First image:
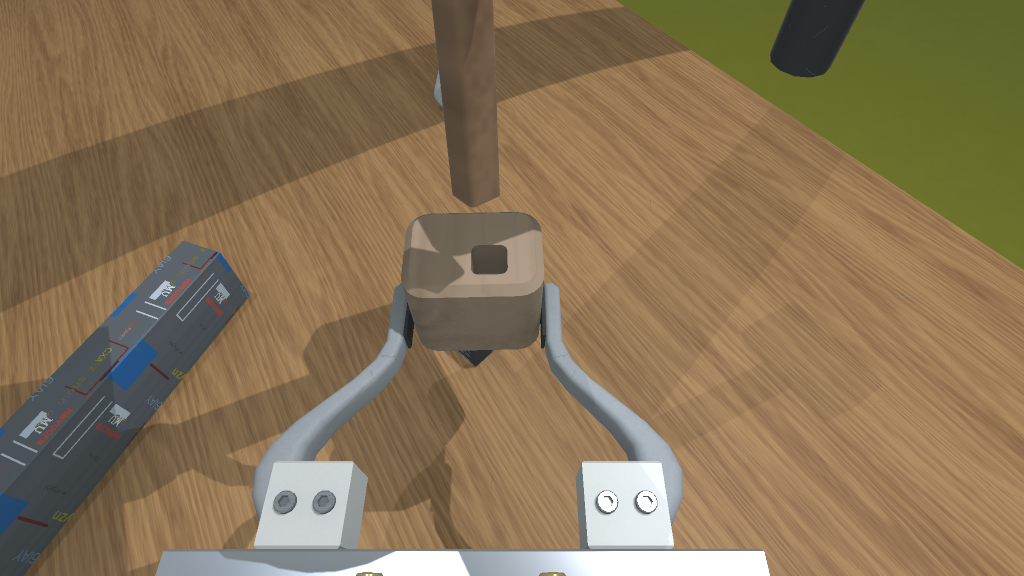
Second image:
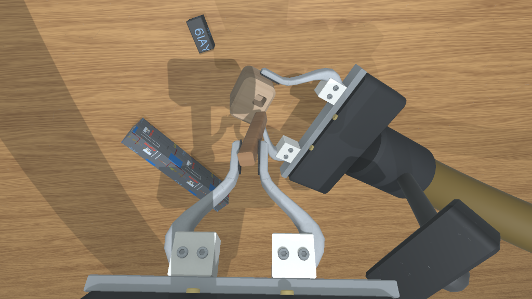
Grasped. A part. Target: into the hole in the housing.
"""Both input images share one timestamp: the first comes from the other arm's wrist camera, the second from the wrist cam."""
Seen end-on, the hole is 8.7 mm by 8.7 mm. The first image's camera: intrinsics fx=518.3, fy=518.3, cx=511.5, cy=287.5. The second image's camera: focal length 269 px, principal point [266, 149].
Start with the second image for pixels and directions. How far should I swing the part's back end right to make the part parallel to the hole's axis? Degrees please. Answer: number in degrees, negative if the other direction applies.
11
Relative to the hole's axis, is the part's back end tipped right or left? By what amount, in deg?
Left, 11°
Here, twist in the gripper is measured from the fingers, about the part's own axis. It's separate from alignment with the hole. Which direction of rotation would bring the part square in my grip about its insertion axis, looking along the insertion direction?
Clockwise
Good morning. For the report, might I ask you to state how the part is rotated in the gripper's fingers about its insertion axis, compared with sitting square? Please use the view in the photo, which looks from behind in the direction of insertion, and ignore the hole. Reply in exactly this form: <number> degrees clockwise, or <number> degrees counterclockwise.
10 degrees counterclockwise
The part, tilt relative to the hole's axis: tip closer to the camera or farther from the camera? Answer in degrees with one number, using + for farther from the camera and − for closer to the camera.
8
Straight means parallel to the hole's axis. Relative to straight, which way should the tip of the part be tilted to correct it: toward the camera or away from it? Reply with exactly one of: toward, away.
toward
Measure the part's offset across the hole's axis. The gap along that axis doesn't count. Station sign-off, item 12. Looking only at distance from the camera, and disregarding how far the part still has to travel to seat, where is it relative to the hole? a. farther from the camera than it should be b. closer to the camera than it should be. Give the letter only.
a
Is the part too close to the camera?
No.
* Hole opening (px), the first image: [489, 259]
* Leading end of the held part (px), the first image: [476, 193]
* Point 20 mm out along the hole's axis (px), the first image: [485, 201]
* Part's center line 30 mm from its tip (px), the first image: [464, 35]
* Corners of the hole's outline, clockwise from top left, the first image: [471, 245], [507, 244], [507, 274], [470, 274]
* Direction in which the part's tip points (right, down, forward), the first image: [0.01, 0.73, 0.69]
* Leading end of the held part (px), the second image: [261, 117]
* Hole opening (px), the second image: [259, 100]
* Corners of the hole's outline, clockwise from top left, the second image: [257, 93], [267, 98], [261, 108], [251, 103]
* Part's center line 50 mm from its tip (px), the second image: [248, 152]
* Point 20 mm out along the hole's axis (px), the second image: [261, 113]
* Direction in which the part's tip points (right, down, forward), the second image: [0.11, -0.47, 0.88]
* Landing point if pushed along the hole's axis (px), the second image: [258, 103]
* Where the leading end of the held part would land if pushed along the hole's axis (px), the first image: [481, 259]
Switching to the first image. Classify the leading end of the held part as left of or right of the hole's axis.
Left
